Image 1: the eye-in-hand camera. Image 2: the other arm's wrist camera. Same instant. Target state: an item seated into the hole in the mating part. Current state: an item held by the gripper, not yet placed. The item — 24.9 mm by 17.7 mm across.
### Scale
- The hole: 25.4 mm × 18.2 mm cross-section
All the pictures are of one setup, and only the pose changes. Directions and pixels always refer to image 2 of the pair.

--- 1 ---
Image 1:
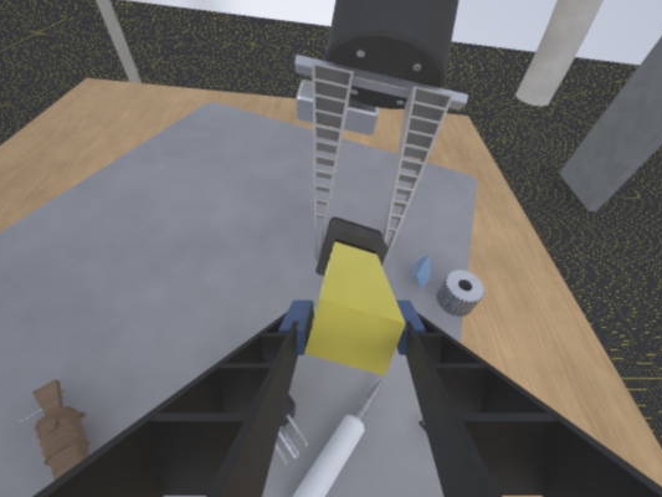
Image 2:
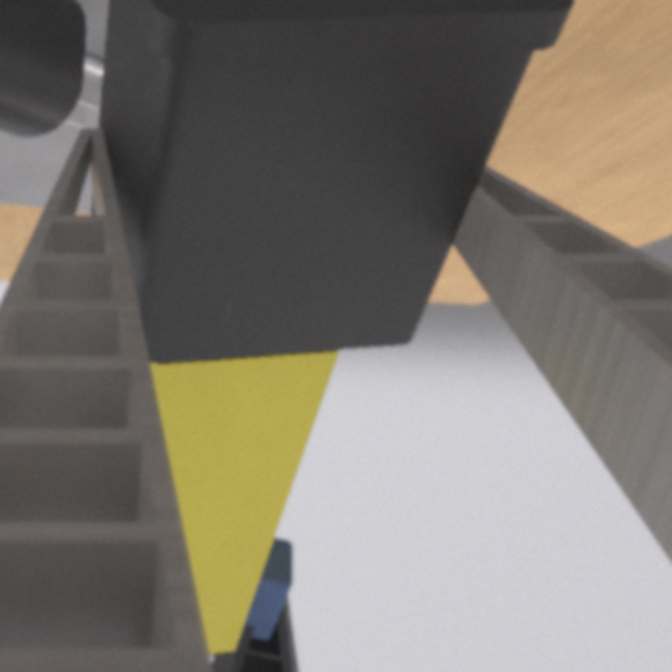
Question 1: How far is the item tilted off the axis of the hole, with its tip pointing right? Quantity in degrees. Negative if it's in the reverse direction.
-0.1
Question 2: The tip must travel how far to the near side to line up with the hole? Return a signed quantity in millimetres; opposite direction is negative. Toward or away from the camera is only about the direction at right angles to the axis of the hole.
0.1
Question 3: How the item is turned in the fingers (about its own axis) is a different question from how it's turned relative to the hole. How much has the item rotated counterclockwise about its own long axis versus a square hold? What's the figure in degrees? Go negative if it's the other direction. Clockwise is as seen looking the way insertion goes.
-17.6
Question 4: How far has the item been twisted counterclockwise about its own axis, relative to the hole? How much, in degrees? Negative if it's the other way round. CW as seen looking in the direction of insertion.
0.0

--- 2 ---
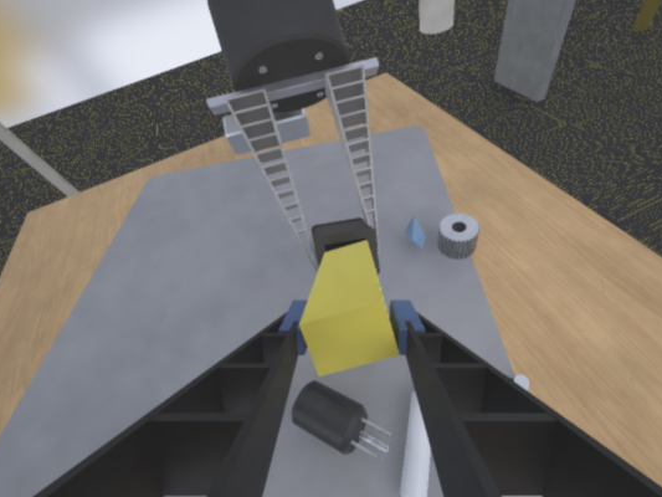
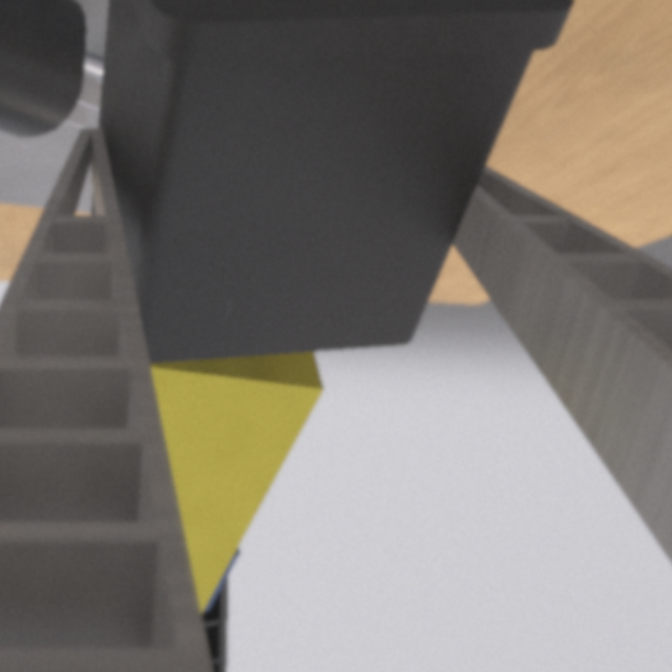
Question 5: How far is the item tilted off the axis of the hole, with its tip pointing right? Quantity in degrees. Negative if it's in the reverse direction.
6.7
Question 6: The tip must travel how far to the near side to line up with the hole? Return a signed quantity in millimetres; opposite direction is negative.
0.1
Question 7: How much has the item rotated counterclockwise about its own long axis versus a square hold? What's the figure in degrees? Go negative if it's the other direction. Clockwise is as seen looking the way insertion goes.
16.8
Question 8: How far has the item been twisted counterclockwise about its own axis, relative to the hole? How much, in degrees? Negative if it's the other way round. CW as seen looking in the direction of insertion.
8.3

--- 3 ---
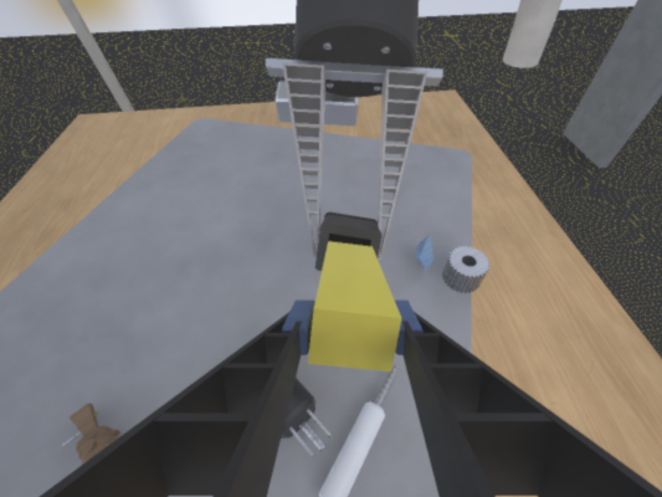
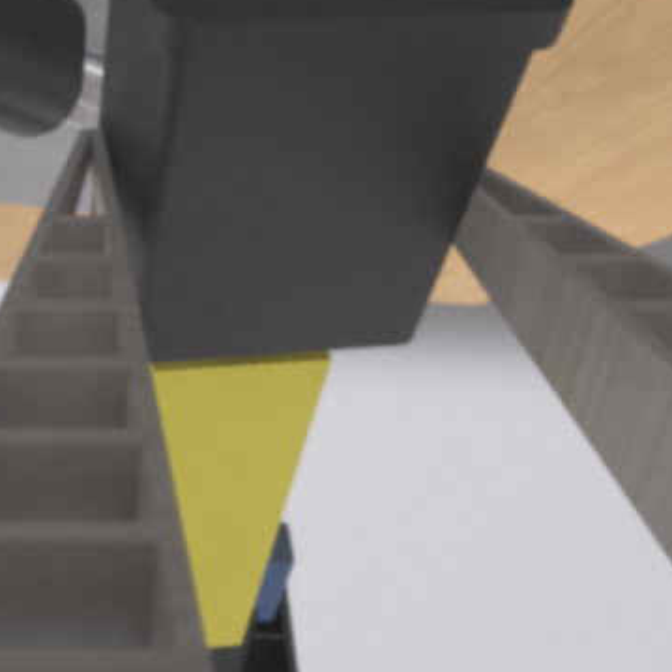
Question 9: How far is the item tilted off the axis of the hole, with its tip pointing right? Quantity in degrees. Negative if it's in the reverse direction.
-1.1
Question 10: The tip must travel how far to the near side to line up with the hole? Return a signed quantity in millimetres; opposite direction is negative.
2.0
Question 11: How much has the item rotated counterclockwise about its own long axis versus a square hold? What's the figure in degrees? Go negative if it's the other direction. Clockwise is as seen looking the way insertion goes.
-7.5
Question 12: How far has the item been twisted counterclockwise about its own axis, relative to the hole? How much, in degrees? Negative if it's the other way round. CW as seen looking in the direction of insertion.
1.6

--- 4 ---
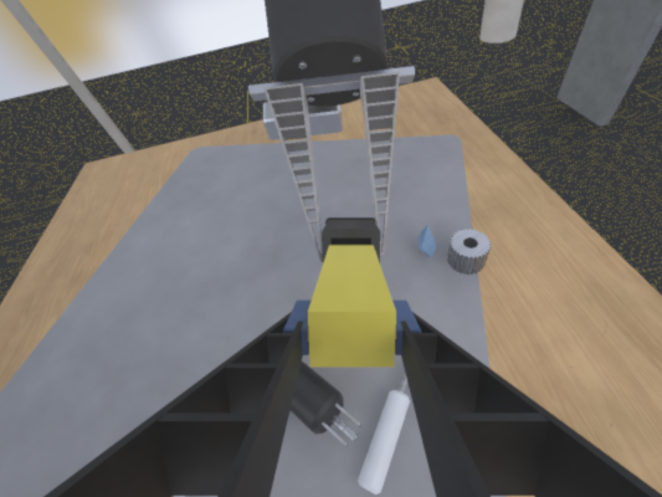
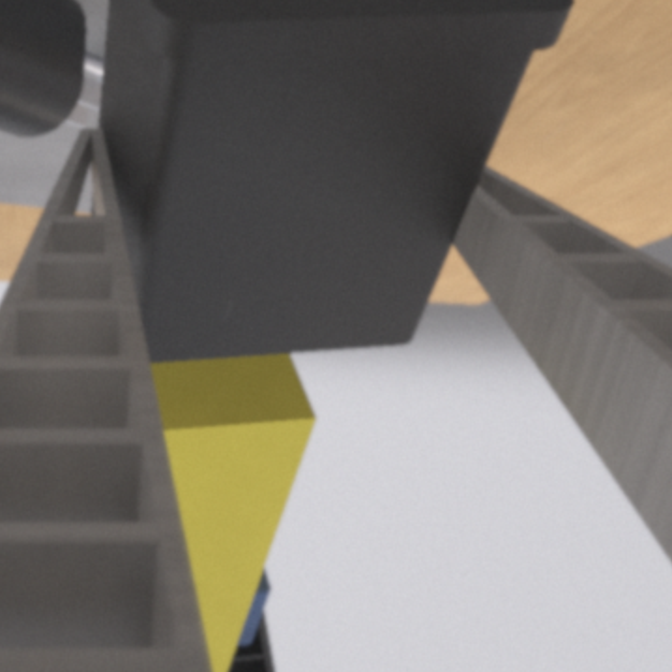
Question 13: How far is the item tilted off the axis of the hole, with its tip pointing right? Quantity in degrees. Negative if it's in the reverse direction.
0.0
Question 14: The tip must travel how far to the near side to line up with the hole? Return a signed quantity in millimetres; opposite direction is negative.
0.0
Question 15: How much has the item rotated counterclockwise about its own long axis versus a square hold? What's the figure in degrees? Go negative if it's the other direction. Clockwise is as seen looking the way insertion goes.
0.0
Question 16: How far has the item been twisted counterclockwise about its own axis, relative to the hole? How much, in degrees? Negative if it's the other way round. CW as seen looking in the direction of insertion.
0.0
